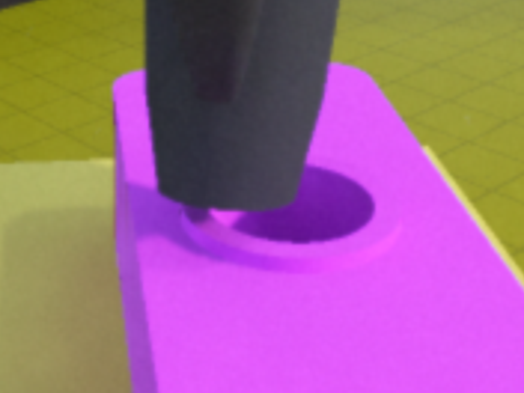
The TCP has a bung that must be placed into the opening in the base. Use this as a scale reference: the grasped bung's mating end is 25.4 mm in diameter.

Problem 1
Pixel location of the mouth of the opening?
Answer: x=288, y=200
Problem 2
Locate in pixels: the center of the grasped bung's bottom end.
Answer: x=225, y=190
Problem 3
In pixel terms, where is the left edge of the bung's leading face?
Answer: x=157, y=185
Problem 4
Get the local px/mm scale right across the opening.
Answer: 6.6
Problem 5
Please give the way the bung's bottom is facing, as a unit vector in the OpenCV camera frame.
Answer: [-0.02, 0.94, 0.34]
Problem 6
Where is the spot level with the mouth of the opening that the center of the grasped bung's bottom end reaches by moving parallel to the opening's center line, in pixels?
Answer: x=224, y=222
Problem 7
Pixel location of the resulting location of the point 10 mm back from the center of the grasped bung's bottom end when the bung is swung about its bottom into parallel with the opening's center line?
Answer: x=229, y=129
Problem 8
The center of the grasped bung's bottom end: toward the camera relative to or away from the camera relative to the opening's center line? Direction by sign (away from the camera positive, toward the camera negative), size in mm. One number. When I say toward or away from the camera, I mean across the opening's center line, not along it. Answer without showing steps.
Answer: -8
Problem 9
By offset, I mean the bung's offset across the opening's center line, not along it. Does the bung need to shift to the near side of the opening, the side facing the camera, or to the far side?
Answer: far
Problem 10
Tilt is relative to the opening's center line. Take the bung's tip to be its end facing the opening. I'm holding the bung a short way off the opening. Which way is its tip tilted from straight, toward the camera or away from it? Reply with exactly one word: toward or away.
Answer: toward
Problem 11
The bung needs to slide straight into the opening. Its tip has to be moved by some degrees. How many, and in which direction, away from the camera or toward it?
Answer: 12 degrees, away from the camera.
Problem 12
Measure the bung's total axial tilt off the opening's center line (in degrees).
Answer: 12°
